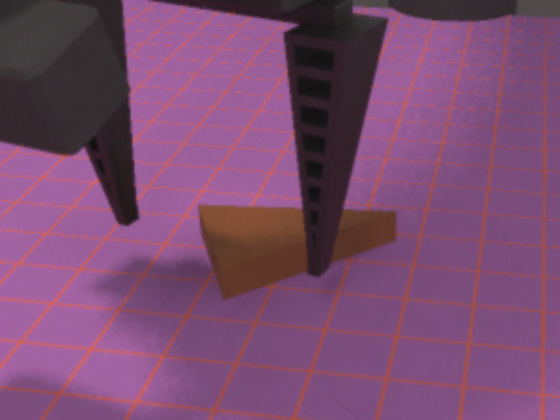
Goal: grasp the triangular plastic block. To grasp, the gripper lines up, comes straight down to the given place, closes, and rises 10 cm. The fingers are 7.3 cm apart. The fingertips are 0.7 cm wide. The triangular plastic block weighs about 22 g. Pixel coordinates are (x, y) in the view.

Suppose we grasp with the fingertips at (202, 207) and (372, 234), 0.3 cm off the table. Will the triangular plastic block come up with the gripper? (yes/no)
no
